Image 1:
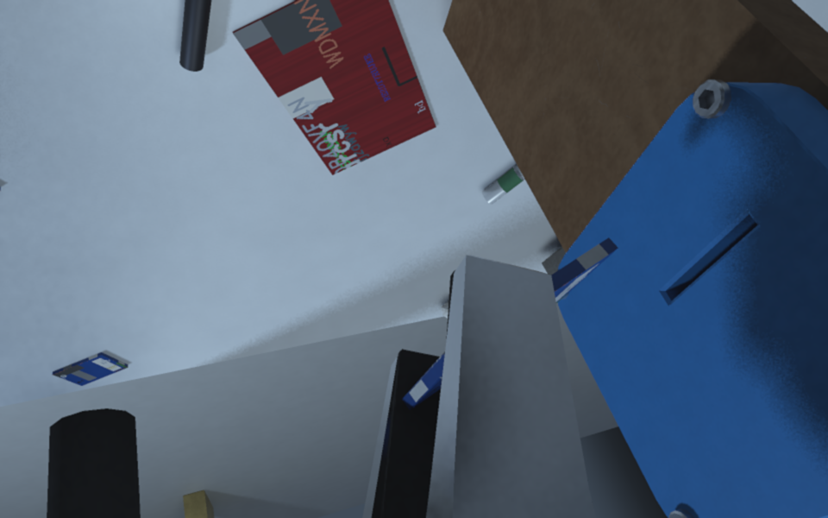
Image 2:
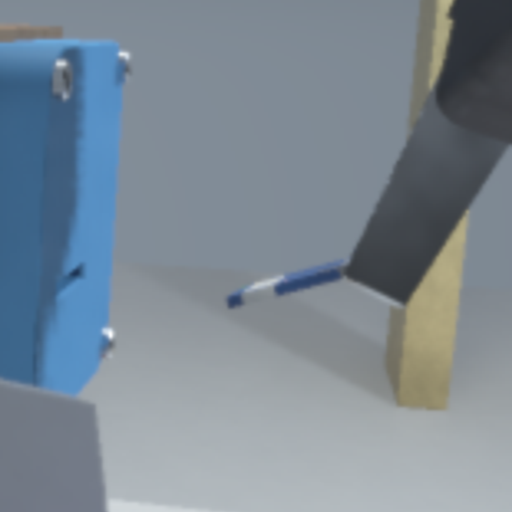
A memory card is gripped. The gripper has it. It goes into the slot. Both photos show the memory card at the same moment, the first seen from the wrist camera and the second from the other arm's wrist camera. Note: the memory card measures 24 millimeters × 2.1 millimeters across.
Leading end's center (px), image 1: (571, 281)
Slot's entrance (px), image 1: (704, 261)
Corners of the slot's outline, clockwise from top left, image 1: (662, 291), (746, 214), (755, 225), (668, 301)
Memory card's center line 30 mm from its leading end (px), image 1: (441, 370)
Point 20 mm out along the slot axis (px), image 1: (621, 274)
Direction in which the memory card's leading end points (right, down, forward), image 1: [0.75, -0.39, 0.54]
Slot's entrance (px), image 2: (70, 281)
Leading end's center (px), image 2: (236, 297)
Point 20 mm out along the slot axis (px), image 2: (177, 291)
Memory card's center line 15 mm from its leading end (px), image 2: (319, 275)
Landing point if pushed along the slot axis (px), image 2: (70, 282)
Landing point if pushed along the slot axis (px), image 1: (704, 261)
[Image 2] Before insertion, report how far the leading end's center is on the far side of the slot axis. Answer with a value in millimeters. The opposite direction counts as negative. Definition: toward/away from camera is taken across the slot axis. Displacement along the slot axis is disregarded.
0.0
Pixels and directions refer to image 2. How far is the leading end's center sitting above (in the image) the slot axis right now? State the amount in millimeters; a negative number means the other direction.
-0.1
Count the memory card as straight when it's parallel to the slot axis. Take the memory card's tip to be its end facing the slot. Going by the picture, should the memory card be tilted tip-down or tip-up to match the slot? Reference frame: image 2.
tip-up
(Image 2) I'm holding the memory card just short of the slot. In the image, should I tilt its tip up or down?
Up
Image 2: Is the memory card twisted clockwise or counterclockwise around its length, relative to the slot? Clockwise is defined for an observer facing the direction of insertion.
Clockwise
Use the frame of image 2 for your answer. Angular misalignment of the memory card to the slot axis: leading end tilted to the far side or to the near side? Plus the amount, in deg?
Far side, 4°
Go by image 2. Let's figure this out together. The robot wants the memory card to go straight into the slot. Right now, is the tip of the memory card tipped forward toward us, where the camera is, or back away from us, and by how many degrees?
Back away from us, 4 degrees.
